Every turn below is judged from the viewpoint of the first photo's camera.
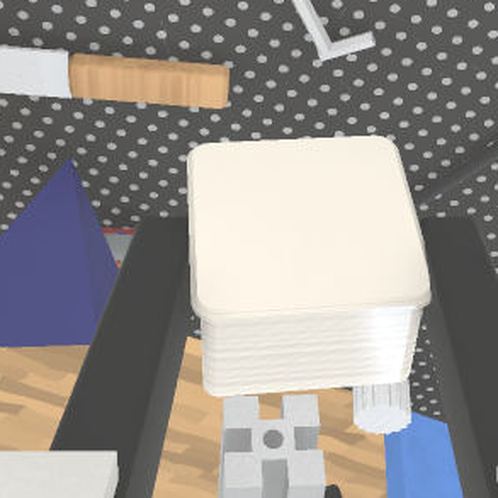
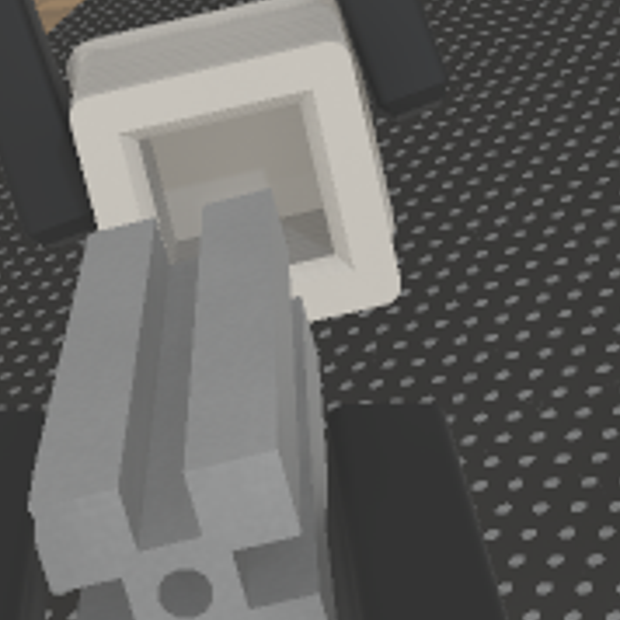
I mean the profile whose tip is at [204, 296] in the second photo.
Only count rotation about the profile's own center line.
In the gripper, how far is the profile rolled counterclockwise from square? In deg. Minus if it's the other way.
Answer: -14.8
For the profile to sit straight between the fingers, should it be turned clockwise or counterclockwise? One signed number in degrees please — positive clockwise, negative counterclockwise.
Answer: -14.8
